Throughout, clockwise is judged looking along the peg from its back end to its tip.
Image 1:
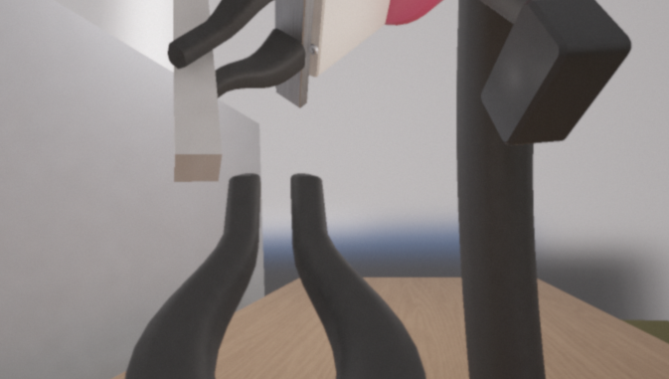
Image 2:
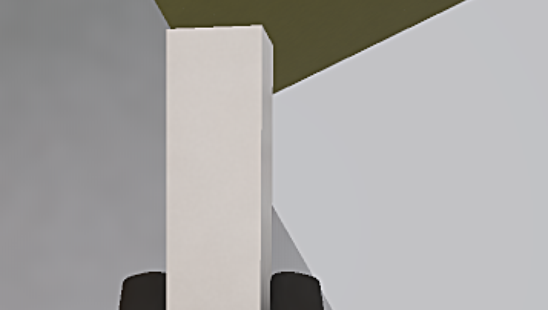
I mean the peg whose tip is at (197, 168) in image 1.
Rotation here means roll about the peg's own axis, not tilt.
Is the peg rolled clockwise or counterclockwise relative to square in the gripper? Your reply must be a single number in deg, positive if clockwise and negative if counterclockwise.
-11
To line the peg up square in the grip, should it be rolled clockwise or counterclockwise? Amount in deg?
11 degrees clockwise
